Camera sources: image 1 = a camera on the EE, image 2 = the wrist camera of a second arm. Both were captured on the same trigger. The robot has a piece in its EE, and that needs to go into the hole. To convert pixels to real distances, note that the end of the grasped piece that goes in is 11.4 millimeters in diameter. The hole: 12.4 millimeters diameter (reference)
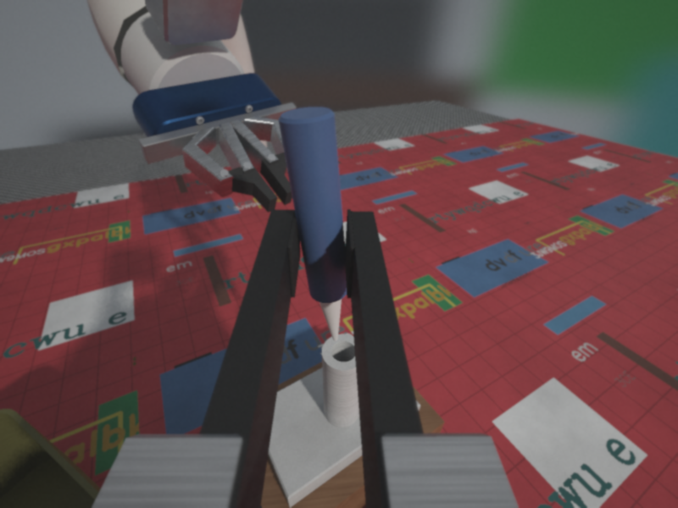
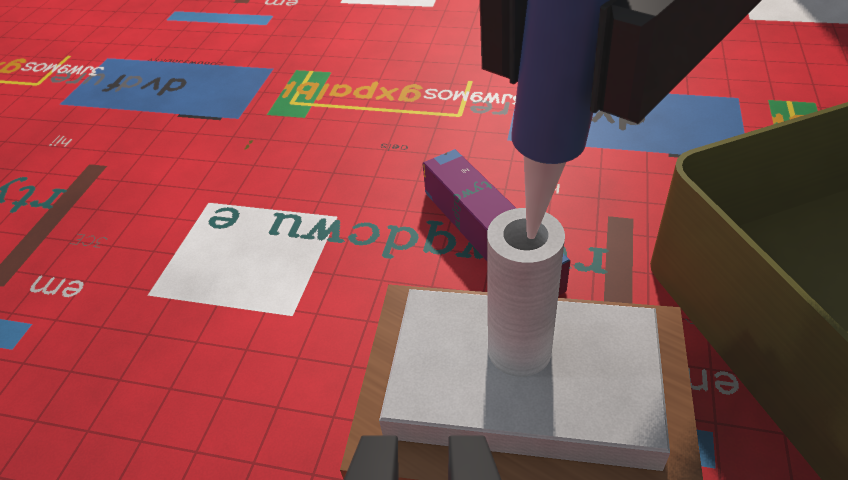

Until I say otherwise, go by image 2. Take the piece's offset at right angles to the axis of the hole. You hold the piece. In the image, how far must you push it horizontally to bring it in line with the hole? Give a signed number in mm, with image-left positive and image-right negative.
+1 mm

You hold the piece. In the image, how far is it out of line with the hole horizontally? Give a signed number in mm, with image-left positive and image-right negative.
-1 mm

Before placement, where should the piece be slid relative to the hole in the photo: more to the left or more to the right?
It should be slid more to the left.

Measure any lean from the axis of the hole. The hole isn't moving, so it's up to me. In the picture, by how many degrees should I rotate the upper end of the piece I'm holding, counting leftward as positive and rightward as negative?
4.3°

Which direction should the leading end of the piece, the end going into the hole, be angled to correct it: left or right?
right

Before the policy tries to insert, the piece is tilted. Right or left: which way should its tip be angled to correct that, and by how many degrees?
Right, 4.3 degrees

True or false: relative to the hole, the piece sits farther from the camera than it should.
False

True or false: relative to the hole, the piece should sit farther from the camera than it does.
True

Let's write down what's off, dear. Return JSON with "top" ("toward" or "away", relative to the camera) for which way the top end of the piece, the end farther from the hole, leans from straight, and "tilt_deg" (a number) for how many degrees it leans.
{"top": "toward", "tilt_deg": 2.6}
